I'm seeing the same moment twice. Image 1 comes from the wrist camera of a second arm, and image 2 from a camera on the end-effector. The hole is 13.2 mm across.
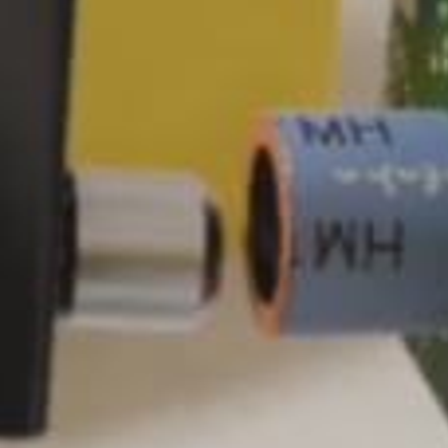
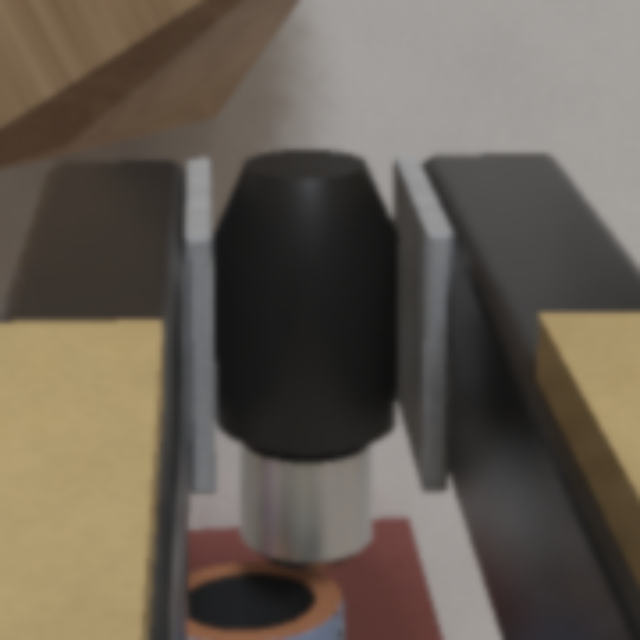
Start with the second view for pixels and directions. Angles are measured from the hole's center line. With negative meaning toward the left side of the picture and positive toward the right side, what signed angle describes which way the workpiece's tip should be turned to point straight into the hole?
+2.9°
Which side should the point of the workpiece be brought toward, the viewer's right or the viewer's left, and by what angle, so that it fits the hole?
The viewer's right, 2.9°
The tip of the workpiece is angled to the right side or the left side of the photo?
It is angled to the left side.
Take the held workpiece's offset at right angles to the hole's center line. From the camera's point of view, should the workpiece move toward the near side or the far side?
Toward the near side.
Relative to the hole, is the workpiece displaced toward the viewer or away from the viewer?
Away from the viewer
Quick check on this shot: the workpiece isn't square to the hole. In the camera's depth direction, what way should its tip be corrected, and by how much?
Toward the camera, 3.0°
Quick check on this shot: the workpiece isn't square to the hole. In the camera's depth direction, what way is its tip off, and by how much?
Away from the camera, 3.0°
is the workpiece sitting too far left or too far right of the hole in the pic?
too far right
